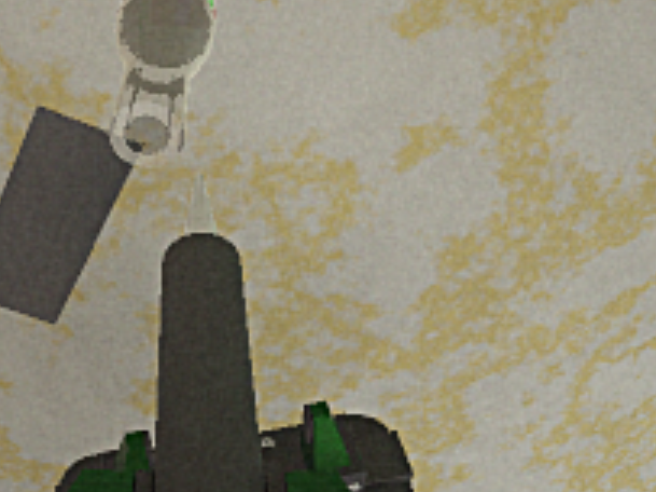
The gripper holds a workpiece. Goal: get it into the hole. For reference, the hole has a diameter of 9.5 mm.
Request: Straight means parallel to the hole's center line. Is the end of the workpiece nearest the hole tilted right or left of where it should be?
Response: left

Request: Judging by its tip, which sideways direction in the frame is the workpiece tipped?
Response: Left

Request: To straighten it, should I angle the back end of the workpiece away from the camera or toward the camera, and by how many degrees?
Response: Away from the camera, 1.9 degrees

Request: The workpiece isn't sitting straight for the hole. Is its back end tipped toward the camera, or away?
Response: Toward

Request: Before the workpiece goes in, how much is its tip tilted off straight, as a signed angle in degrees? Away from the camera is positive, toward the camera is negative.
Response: +1.9°

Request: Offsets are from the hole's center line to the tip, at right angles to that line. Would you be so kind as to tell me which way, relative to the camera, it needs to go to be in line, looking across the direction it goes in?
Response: Away from the camera

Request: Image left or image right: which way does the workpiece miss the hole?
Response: Image right

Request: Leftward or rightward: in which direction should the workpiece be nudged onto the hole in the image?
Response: Leftward

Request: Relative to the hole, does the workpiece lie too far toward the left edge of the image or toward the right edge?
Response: It lies too far toward the right edge.
